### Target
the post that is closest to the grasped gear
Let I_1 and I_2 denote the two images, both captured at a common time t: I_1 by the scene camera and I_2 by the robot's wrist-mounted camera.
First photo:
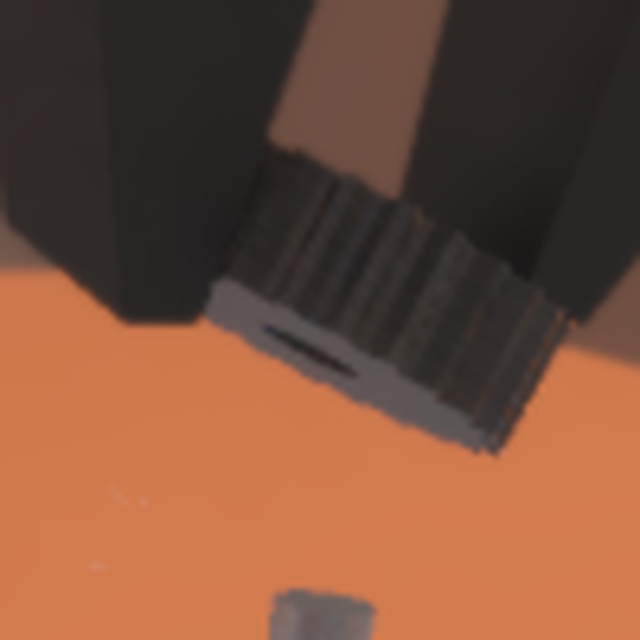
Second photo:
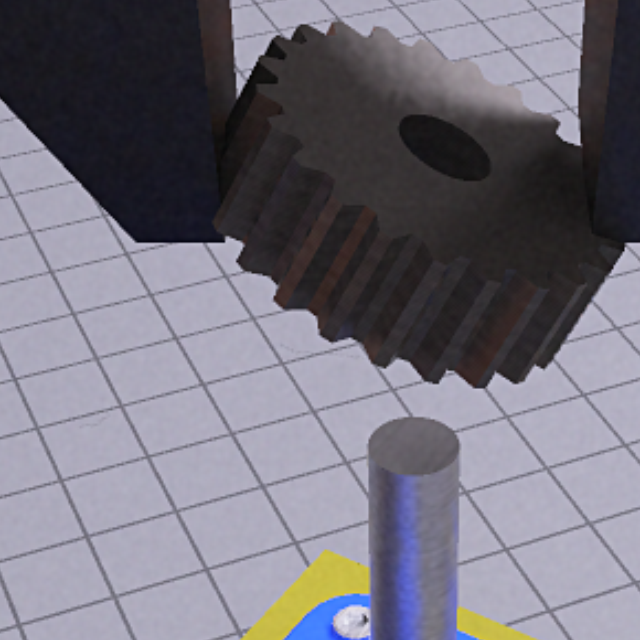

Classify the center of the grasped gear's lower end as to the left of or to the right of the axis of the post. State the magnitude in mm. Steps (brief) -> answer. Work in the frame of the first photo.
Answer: Bottom at (308, 350), post at (324, 601)
Gap along the axis ≈ 15.3 mm
Pushed straight on, it lands at (275, 592)
Its miss has a component of 49.6 px to the left
Scale that way ≈ 15.79 px/mm
Offset = 49.6 / 15.79 = 3.1 mm
So: Left, 3.1 mm
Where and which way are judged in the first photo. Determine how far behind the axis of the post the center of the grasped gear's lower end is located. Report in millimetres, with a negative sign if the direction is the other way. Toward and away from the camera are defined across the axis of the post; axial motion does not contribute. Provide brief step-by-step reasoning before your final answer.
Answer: The first photo: bottom at (308, 350), post at (324, 601)
The second photo: bottom at (387, 245), post at (413, 445)
Let g be the gap along the axis, d the offset away from the first photo's camera, and s the offset to the right in the first photo
s ≈ -3.1 mm
In the first photo it looks 15.2 mm out along the axis: 0.98 g + 0.19 d = 15.2
In the second photo it looks -1.8 mm across the axis (right is positive): 0.61 d + 0.79 s = -1.8
Solving: g = 15.3 mm, d = 1.1 mm
So: 1.1
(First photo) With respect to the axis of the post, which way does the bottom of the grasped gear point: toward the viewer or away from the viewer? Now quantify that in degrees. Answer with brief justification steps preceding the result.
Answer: If it were straight, the grasped gear would be seen about 81° from end-on
It's seen about 97° from end-on
Its top leans 97 - 81 = 16° away from the viewer, so its bottom points toward the viewer
So: Toward, 16°
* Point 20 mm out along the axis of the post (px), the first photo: (369, 283)
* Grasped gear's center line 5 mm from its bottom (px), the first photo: (347, 278)
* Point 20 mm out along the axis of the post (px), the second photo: (414, 209)
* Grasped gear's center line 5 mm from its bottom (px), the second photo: (420, 190)
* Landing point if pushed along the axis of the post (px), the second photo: (389, 420)
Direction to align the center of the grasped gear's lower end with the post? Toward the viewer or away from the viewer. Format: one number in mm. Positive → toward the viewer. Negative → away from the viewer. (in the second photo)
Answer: 2.8
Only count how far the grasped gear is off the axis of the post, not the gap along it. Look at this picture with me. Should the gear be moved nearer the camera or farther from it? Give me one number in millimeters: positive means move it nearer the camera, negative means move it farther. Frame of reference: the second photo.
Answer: +2.8 mm
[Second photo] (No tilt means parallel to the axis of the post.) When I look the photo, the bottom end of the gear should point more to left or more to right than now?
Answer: right
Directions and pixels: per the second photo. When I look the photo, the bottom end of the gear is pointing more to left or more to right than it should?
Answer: left
